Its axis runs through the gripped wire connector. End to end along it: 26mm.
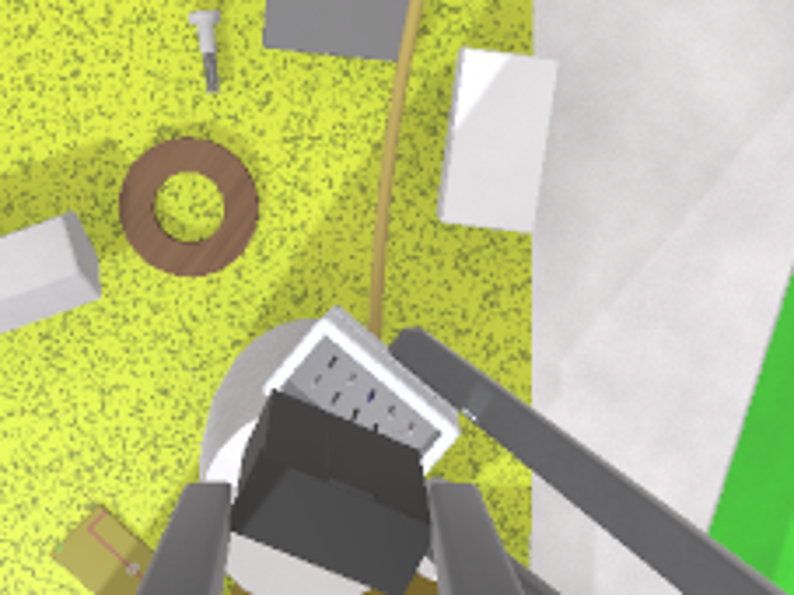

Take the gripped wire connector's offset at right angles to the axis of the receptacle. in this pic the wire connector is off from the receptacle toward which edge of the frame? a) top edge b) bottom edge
b
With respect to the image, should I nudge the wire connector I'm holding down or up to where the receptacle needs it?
up
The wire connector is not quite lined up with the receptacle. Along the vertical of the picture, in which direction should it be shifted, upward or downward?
Upward
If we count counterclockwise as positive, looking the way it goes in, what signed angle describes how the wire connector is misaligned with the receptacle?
15°
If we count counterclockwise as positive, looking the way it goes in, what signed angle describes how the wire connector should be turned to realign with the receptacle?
-15°
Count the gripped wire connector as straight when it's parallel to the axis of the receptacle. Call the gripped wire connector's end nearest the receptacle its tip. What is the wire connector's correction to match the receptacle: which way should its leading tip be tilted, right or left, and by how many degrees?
Right, 5 degrees
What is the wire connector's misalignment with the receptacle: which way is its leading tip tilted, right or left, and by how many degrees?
Left, 5 degrees
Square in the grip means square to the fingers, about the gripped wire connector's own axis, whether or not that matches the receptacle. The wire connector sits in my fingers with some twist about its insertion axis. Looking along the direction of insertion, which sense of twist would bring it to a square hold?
Counterclockwise
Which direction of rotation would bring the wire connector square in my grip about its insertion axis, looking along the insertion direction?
Counterclockwise
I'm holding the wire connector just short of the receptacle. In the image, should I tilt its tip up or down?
Down
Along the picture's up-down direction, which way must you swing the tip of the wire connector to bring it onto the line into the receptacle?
Downward
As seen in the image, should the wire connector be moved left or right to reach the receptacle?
Right
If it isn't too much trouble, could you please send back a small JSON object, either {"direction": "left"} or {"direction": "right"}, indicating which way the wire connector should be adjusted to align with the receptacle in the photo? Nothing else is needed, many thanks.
{"direction": "right"}
